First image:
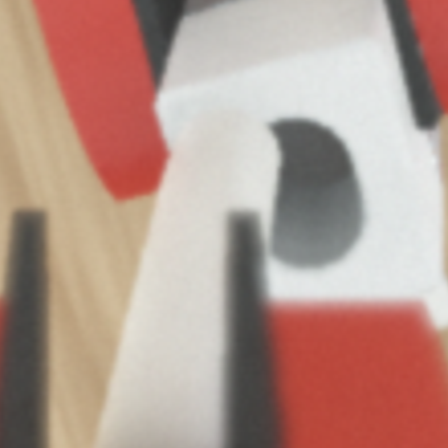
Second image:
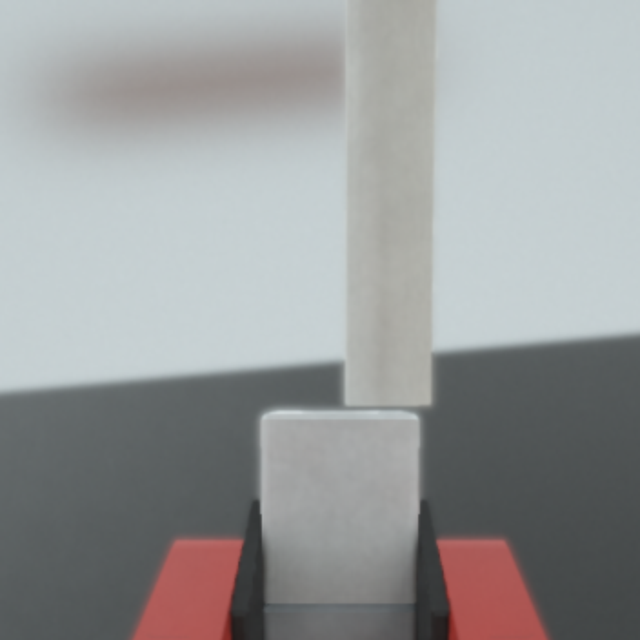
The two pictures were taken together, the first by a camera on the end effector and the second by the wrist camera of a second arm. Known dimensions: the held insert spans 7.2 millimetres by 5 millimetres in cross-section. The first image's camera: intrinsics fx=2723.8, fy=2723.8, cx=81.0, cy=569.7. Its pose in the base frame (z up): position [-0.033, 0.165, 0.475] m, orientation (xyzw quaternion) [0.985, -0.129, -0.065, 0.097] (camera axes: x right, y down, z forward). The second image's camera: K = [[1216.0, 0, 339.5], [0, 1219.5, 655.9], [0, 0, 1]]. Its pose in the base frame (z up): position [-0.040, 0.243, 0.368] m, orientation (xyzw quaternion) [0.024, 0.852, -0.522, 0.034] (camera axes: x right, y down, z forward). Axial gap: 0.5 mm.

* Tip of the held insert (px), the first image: (219, 179)
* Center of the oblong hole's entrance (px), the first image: (300, 196)
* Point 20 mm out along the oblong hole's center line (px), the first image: (281, 361)
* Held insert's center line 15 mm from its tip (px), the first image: (195, 297)
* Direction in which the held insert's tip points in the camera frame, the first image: [0.11, -0.46, 0.88]
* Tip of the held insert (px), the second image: (388, 405)
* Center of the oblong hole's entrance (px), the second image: (339, 411)
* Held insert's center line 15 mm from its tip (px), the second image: (390, 181)
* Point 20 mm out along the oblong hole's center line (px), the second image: (339, 116)
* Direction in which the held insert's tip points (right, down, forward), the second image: [0.00, 0.98, 0.21]
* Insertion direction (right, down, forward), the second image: [0.00, 0.98, 0.21]
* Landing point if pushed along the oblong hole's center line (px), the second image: (388, 412)
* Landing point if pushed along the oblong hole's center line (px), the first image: (219, 176)
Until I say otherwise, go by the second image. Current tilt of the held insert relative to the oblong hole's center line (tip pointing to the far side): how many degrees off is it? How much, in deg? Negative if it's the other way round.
0
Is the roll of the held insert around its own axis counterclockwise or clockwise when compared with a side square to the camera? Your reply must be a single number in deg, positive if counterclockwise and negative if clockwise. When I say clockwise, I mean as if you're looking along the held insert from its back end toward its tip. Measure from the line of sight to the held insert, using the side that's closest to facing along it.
-31
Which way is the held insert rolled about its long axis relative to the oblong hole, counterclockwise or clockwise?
Clockwise
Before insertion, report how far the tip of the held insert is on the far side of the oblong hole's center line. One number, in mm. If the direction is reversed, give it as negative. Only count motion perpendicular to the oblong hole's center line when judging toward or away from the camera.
-2
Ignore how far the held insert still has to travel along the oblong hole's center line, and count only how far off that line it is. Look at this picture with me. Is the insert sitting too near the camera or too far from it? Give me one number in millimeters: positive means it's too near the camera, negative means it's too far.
+2 mm
